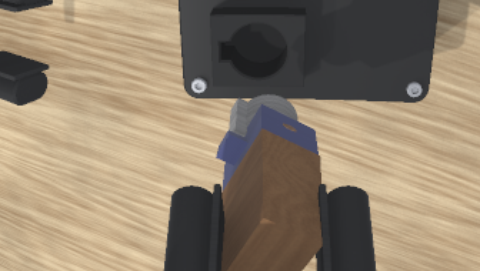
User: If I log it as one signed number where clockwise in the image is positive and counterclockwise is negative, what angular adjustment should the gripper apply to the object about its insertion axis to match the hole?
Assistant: -29°
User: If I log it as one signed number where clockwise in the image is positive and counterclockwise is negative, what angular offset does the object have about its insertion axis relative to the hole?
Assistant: 29°
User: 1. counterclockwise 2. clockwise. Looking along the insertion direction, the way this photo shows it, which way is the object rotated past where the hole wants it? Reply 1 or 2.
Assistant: 2
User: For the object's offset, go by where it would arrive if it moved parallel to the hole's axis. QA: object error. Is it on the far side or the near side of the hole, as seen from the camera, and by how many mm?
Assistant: Far side, 11.2 mm
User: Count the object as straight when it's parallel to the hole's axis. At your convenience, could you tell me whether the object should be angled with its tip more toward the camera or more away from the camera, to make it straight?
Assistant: Away
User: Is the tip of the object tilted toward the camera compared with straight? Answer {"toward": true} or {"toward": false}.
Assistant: {"toward": true}
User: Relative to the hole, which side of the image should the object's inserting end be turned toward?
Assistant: Right
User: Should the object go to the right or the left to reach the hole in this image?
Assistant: The left
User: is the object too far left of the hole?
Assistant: no
